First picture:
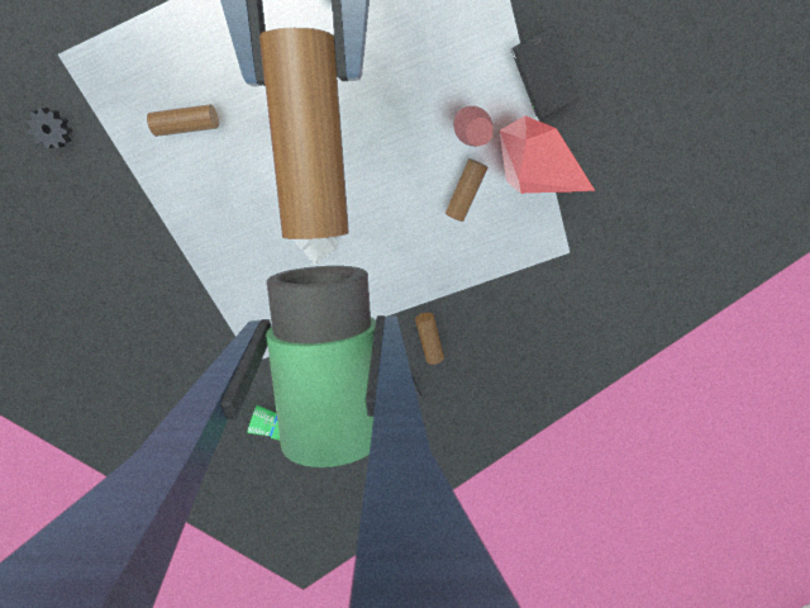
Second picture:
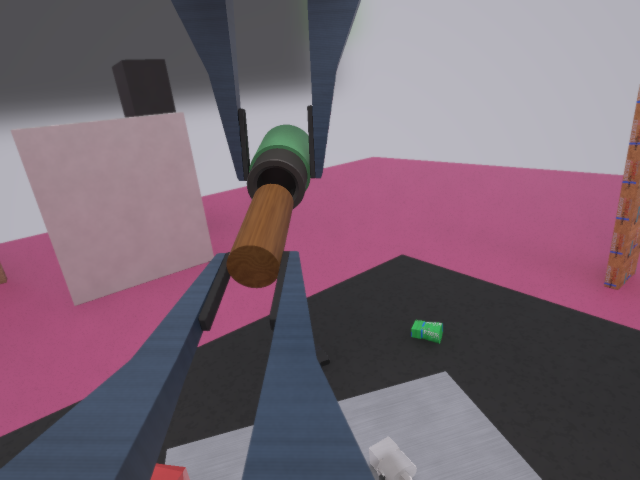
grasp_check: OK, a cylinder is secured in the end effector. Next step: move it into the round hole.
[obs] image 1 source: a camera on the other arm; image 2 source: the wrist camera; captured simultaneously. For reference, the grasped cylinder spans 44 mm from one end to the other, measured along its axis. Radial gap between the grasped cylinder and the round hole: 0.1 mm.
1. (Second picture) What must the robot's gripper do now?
Shift the cylinder 0.8 mm left and 2.0 mm to the near side. Then slide it straight in.
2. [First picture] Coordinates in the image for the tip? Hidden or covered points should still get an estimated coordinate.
[315, 234]
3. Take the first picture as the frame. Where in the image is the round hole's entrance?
[317, 274]
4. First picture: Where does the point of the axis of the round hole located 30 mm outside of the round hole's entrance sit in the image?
[305, 146]
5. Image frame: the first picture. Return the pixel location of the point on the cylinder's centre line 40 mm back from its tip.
[299, 55]
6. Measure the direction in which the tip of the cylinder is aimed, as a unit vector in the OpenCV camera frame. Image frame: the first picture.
[0.05, 0.96, 0.26]
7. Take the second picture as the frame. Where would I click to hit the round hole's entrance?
[275, 187]
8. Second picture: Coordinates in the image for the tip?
[273, 202]
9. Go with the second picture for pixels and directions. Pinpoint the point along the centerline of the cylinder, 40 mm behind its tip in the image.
[255, 260]
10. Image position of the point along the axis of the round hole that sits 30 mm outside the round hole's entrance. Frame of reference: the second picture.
[264, 223]
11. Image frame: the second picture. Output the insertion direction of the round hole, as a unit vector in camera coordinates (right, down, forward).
[0.04, -0.53, 0.84]
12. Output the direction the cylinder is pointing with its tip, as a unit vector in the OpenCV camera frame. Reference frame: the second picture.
[0.04, -0.54, 0.84]
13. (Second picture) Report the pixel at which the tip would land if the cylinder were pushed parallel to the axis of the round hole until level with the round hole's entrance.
[276, 192]
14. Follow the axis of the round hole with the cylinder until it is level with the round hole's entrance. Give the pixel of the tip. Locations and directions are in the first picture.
[319, 273]
